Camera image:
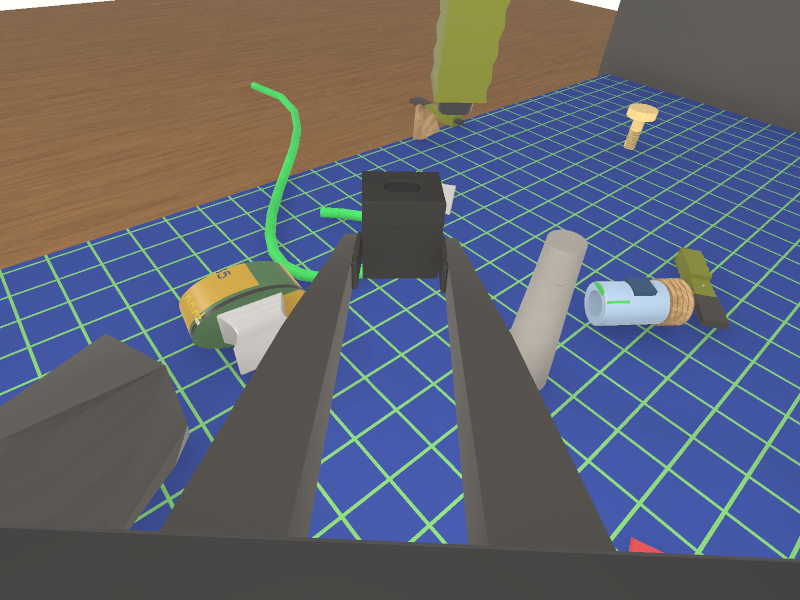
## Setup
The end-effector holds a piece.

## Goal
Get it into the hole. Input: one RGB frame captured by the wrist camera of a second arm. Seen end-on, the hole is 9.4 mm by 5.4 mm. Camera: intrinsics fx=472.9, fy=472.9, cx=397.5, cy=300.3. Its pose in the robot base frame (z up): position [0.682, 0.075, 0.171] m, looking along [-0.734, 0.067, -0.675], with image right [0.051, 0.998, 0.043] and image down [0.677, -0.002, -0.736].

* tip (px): [454, 109]
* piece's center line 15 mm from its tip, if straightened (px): [462, 41]

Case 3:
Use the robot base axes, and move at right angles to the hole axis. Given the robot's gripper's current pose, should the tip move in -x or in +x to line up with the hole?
+x

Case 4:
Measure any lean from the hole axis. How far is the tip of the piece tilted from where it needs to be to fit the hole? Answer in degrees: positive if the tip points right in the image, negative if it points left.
-2°

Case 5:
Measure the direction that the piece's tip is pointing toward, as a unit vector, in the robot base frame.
[-0.30, 0.01, -0.95]

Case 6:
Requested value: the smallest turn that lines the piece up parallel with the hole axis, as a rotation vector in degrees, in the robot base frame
[0, -18, 0]
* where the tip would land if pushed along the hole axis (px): [447, 165]
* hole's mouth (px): [402, 185]

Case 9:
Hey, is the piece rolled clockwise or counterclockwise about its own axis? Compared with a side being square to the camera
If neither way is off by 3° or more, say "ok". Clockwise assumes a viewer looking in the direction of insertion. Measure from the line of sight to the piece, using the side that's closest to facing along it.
counterclockwise

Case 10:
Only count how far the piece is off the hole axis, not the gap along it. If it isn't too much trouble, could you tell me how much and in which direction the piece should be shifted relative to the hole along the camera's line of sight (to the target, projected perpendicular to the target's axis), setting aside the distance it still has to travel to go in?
13.3 mm toward the camera

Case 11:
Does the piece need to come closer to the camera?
Yes.
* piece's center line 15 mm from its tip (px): [464, 50]
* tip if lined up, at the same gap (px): [405, 126]

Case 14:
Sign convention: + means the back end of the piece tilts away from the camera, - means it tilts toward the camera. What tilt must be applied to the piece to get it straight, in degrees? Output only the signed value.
+18

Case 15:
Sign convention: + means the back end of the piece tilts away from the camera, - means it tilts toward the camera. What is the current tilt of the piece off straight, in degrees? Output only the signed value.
-18
